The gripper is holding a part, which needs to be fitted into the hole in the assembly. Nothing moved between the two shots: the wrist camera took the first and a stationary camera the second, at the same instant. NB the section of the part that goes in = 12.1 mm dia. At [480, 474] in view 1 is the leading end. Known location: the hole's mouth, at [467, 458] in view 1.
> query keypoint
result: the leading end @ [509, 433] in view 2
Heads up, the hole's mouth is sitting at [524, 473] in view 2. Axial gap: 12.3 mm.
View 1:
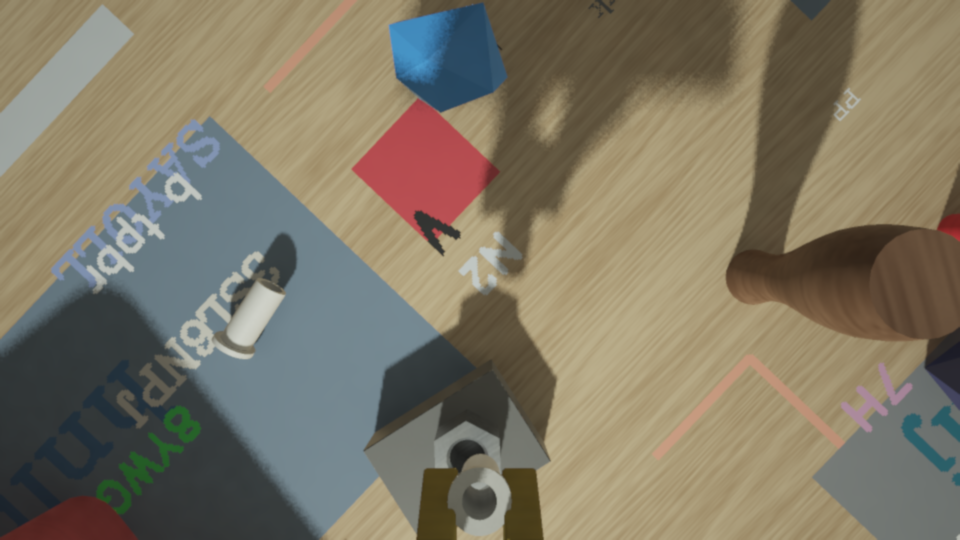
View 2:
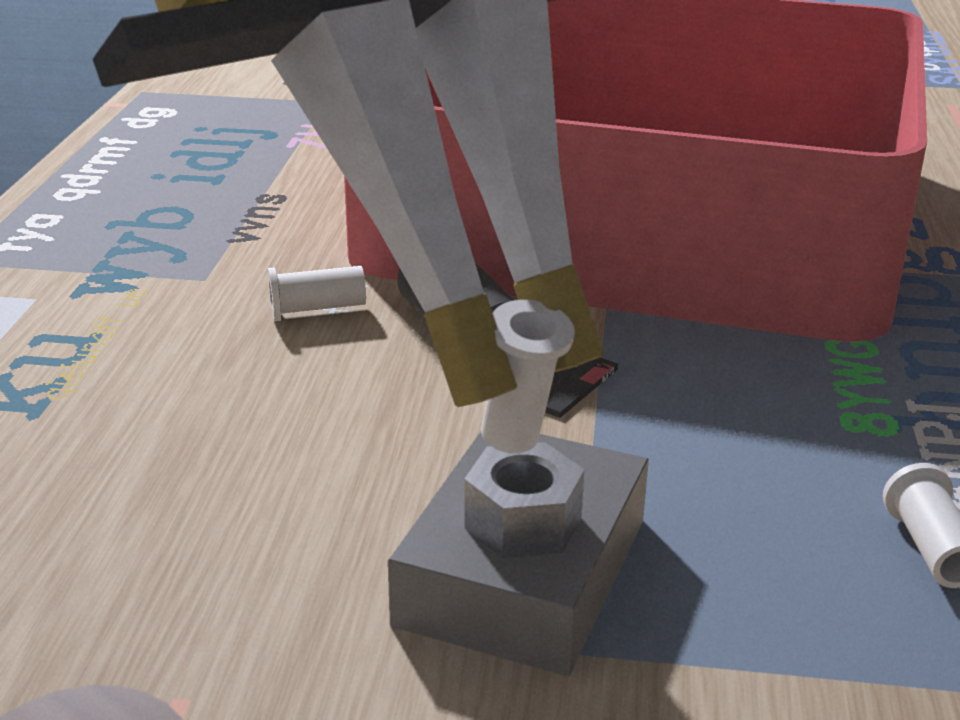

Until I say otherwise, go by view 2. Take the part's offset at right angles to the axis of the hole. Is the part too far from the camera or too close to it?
Too close to the camera, by 3.0 mm.
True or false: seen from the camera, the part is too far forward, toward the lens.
True
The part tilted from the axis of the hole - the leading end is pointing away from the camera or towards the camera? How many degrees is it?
9° away
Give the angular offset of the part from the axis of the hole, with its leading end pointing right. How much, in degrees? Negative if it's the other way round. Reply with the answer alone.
-8
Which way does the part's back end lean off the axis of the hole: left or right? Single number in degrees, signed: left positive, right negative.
-8
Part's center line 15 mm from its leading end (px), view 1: [480, 487]
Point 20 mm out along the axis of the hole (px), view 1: [465, 486]
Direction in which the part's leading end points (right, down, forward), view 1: [0.01, 0.20, 0.98]
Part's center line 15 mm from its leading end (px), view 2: [521, 378]
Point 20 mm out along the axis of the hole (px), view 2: [527, 394]
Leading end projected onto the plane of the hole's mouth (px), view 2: [508, 481]
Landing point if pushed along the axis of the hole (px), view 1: [480, 457]
